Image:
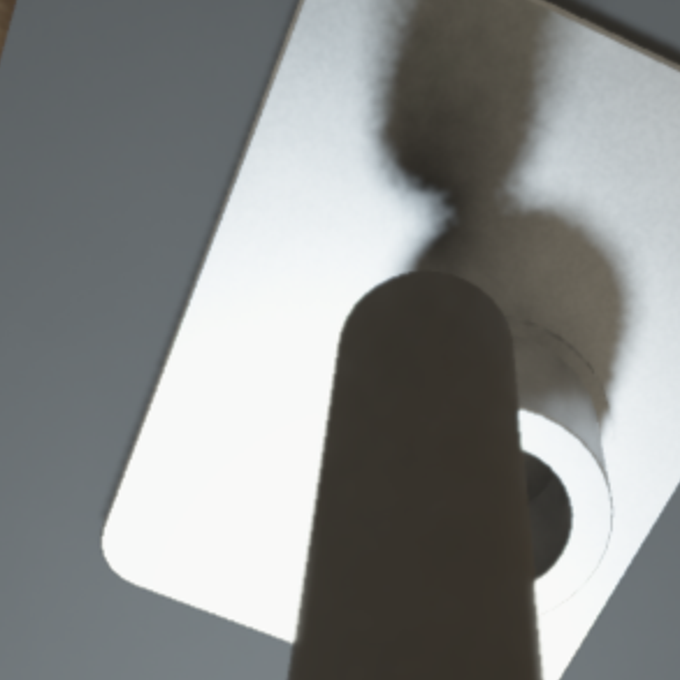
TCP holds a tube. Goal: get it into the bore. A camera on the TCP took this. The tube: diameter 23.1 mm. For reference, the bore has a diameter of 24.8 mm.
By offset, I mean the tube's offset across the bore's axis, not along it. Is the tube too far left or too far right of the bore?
left
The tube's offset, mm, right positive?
-7.7 mm
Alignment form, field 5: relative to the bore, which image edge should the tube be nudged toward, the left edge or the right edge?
Right edge
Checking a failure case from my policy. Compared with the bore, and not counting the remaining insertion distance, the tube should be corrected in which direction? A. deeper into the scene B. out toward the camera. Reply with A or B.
A
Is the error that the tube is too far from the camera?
No
